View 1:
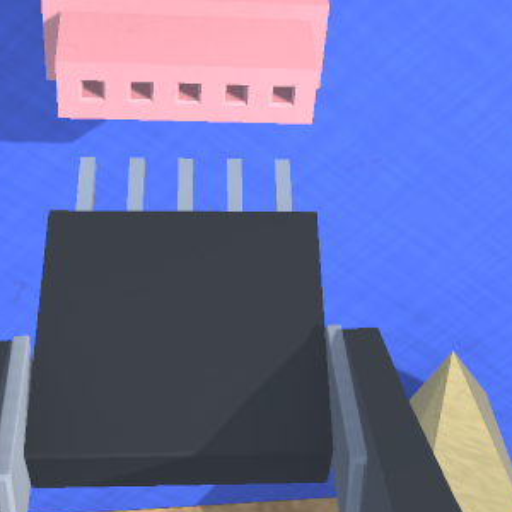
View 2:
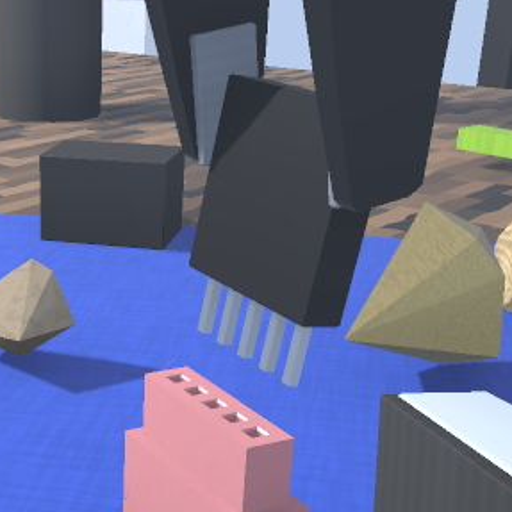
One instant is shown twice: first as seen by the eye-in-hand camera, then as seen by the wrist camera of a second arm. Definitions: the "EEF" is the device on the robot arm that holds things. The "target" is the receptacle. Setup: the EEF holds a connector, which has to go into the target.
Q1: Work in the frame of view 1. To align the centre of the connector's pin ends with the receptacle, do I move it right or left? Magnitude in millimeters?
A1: 0 mm

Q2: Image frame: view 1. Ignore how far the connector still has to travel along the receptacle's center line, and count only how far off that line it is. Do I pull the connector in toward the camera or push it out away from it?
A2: Pull it in toward the camera, 4 mm.

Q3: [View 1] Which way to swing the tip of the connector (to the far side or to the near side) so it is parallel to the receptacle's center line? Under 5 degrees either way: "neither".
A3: Far side

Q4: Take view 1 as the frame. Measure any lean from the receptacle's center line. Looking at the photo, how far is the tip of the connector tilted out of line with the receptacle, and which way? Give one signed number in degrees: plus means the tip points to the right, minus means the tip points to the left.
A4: 2°

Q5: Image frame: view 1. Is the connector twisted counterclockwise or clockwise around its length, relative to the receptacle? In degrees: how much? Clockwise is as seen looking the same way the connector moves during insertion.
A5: 2 degrees counterclockwise
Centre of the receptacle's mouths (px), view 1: (188, 93)
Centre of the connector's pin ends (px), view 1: (186, 163)
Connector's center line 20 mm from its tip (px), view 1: (183, 319)
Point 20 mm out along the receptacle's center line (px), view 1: (191, 216)
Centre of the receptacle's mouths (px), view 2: (214, 403)
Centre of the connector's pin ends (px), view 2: (244, 356)
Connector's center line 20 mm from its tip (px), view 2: (278, 215)
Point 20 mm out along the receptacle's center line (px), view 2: (222, 265)
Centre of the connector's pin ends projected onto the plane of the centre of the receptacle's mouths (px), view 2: (241, 399)
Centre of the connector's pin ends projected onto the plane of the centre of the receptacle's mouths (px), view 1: (184, 125)

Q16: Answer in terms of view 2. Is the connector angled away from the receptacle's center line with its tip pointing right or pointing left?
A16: Left

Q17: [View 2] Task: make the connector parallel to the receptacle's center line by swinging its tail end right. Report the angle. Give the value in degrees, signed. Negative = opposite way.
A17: -9
